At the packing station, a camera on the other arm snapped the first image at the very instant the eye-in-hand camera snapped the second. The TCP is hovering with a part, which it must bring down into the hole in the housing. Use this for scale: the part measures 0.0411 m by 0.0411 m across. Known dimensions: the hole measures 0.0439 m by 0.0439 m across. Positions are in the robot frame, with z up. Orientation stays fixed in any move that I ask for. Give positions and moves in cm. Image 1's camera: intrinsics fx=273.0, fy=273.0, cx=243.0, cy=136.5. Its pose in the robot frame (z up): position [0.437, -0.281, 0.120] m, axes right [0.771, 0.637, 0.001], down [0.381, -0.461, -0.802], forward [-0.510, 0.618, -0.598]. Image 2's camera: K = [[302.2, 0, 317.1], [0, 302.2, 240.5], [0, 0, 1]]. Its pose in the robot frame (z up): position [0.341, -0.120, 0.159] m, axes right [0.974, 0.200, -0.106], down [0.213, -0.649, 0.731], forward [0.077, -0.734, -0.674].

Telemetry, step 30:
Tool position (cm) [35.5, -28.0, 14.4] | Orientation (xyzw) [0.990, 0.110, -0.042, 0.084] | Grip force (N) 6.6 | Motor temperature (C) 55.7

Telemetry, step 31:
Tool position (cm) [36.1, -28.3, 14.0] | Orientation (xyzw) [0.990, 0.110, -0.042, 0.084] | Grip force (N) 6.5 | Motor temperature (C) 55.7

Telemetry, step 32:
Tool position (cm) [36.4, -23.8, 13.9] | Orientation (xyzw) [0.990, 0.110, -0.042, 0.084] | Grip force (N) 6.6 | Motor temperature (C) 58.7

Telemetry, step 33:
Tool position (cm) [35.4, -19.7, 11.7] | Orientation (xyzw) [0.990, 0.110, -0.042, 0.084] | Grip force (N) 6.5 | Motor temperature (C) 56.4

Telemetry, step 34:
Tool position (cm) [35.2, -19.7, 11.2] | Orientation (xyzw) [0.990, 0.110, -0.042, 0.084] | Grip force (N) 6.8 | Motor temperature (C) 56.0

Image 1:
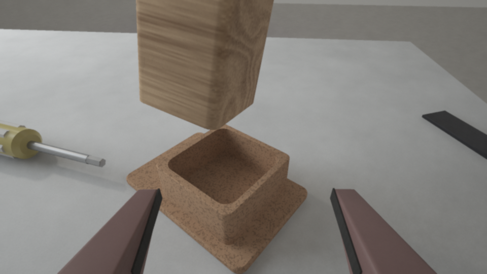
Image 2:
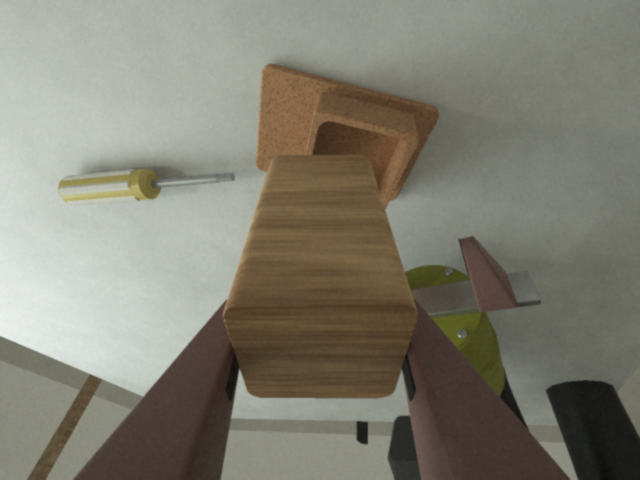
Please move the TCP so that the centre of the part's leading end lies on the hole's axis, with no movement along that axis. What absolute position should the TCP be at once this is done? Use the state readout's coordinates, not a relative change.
[36.6, -19.7, 11.2]

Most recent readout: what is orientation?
[0.990, 0.110, -0.042, 0.084]

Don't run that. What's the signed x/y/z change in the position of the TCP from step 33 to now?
[-0.2, 0.0, -0.5]

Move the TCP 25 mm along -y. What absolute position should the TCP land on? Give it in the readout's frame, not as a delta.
[35.2, -22.2, 11.2]
